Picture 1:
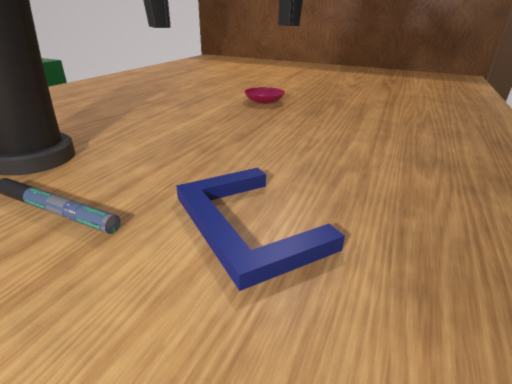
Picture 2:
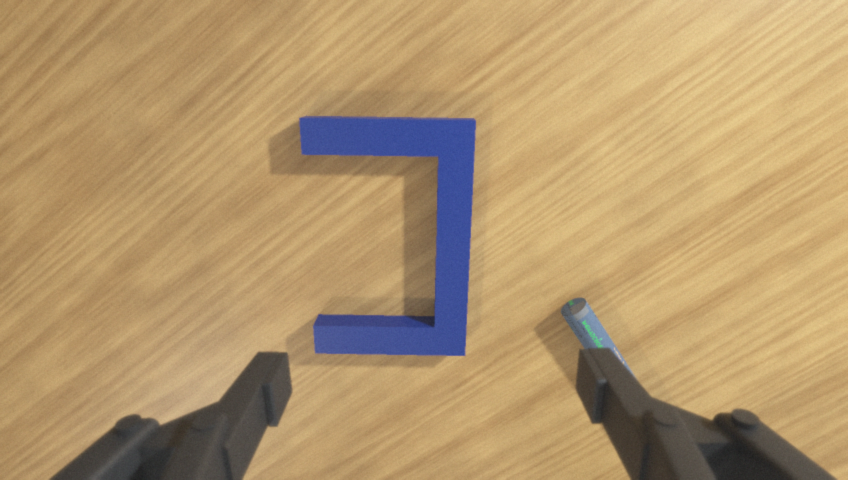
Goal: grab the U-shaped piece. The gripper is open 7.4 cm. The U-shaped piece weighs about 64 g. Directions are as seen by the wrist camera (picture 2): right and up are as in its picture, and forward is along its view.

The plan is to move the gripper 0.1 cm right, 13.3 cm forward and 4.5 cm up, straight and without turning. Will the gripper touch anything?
No.
